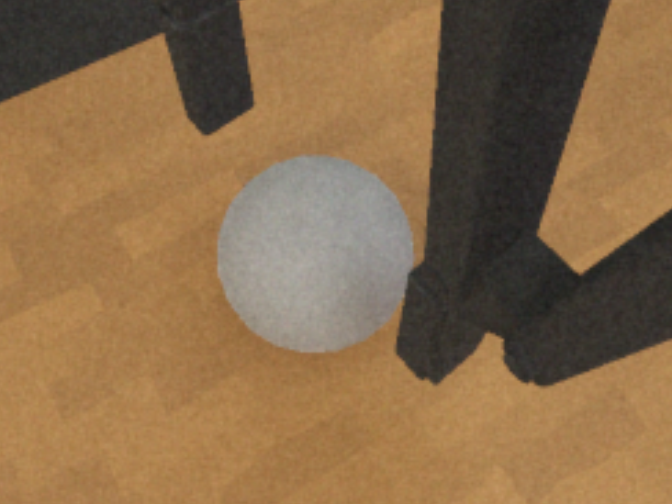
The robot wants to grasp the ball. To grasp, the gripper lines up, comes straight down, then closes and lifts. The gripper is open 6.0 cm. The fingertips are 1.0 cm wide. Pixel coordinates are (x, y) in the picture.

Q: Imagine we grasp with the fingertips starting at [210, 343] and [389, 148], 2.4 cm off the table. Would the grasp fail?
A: No.
